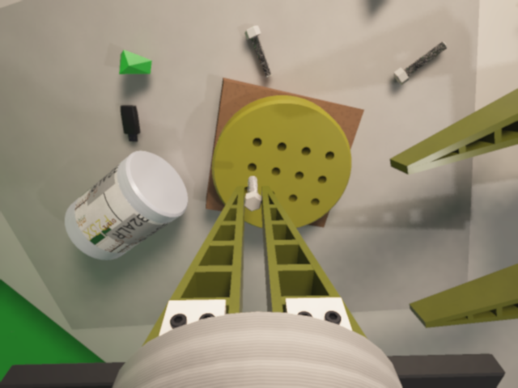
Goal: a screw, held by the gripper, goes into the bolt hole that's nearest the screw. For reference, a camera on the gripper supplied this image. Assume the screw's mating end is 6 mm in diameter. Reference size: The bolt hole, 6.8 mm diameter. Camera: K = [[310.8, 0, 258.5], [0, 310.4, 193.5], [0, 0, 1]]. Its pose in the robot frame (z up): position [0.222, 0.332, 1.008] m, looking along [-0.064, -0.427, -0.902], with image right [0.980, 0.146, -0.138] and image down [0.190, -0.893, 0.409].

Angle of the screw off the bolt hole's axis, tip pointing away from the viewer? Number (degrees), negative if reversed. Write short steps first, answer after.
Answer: If it were straight, the screw would be seen about 24° from end-on
It's seen about 24° from end-on
Its back end leans 24 - 24 = 0°
Final answer: 0
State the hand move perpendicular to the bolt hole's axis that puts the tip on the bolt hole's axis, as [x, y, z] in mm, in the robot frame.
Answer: [-0.1, -0.4, 0.0]
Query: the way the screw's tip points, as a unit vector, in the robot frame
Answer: [-0.17, 0.01, -0.99]
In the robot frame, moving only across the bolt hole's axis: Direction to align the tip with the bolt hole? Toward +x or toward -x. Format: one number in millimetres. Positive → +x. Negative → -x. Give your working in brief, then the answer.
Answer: Move to the right ≈ -0.1 mm, along [0.97, 0.16, -0.16]
Move away from the viewer ≈ 0.3 mm, along [0.15, -0.99, -0.03]
x: -0.1 × 0.97 + 0.3 × 0.15 = -0.1 mm
Final answer: -0.1
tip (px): (252, 179)
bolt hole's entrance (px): (252, 167)
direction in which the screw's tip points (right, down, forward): [-0.03, -0.44, 0.90]
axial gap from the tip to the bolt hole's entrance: 24.0 mm
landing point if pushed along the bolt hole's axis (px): (252, 166)
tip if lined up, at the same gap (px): (252, 180)
